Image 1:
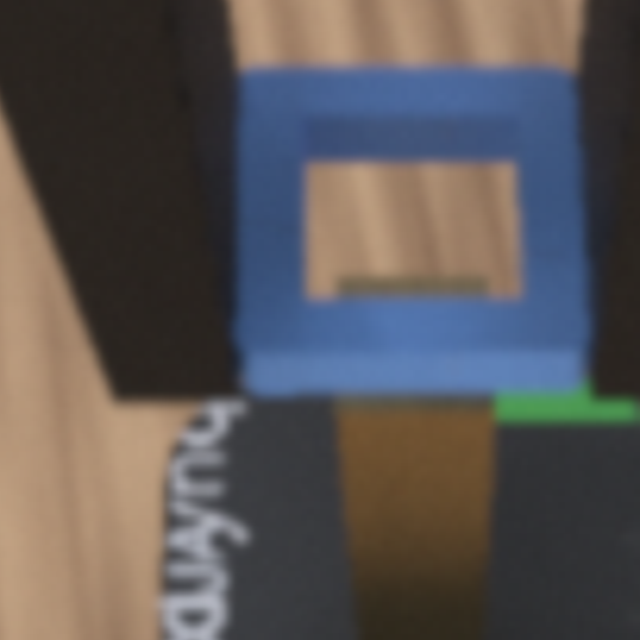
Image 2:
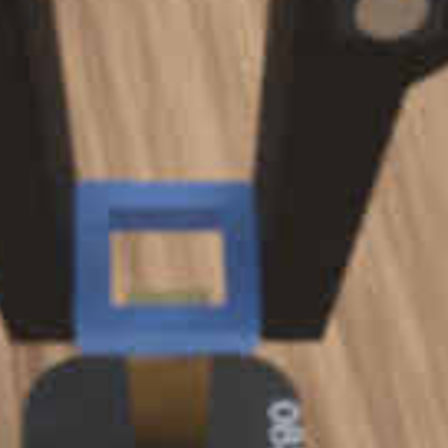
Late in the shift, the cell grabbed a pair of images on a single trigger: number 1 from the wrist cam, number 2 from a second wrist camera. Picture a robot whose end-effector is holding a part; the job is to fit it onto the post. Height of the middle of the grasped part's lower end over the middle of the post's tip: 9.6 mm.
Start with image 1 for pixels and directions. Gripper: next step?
It's lined up and straight, so slide it straight on.
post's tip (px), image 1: [414, 341]
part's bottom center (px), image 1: [412, 251]
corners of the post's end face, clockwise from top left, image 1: [335, 275], [490, 275], [494, 409], [336, 410]
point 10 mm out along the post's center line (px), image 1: [412, 247]
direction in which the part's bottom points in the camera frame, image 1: [-0.09, 0.39, 0.92]
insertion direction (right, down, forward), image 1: [-0.09, 0.39, 0.92]
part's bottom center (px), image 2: [167, 278]
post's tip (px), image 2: [168, 325]
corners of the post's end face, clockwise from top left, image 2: [127, 290], [208, 289], [210, 360], [127, 361]
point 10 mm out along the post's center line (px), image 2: [167, 276]
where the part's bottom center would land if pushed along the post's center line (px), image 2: [168, 325]
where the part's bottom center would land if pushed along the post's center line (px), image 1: [414, 341]
